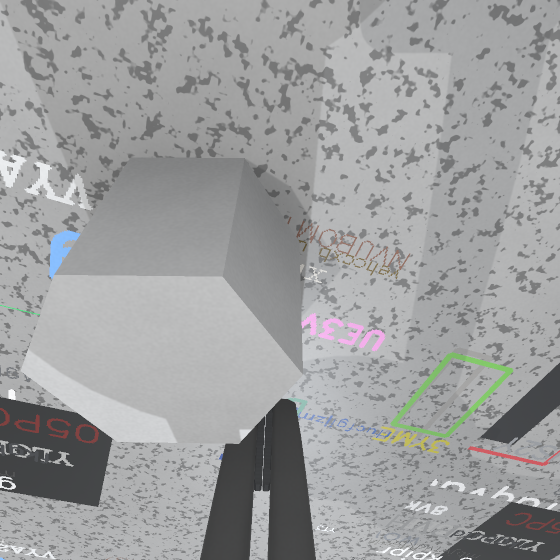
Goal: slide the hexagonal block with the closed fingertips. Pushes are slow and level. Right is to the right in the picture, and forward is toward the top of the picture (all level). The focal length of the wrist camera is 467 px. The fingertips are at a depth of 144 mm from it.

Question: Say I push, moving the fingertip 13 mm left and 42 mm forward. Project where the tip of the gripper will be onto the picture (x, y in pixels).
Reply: (212, 299)

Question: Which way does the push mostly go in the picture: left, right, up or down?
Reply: up

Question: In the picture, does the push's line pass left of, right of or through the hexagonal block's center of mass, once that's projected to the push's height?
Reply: Through it

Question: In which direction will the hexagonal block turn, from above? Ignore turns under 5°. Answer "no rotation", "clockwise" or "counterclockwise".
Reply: no rotation
